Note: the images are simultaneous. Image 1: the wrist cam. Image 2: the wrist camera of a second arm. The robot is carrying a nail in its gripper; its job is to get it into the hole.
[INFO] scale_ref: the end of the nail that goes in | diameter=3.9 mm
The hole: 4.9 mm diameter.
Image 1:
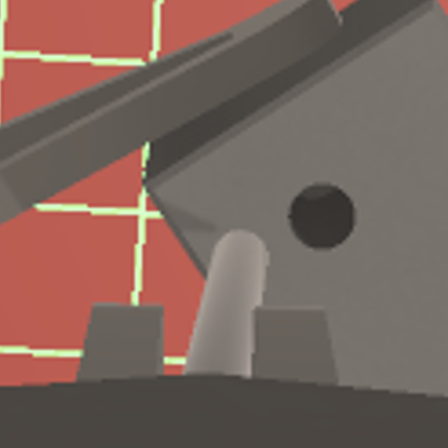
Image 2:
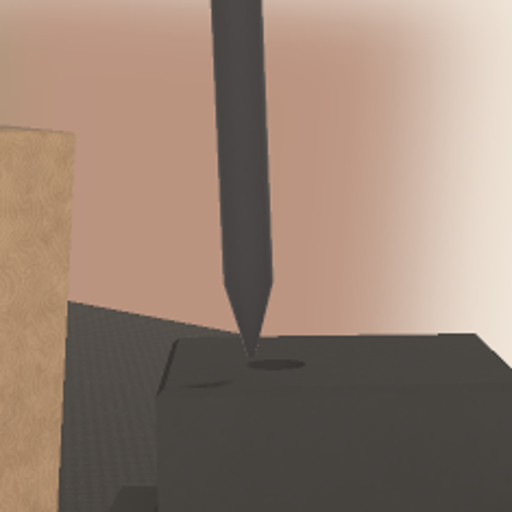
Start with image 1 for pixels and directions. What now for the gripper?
Tilt the nail's back end 3 degrees right, pivoting on its tip. Shift the nail 5.8 mm right and 1.4 mm up in the image. Then guide it straight in.
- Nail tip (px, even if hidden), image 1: (243, 240)
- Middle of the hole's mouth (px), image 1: (322, 216)
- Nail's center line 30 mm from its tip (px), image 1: (224, 339)
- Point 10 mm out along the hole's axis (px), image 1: (327, 244)
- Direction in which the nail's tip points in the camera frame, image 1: [0.04, -0.11, 0.99]
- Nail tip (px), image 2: (251, 356)
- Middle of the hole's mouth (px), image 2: (275, 364)
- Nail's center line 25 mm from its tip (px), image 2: (237, 28)
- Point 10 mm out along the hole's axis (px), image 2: (274, 242)
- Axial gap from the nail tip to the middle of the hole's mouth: 1.7 mm
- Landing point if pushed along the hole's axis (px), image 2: (251, 377)
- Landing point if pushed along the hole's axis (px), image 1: (243, 236)

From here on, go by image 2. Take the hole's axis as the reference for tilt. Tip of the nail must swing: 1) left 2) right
1
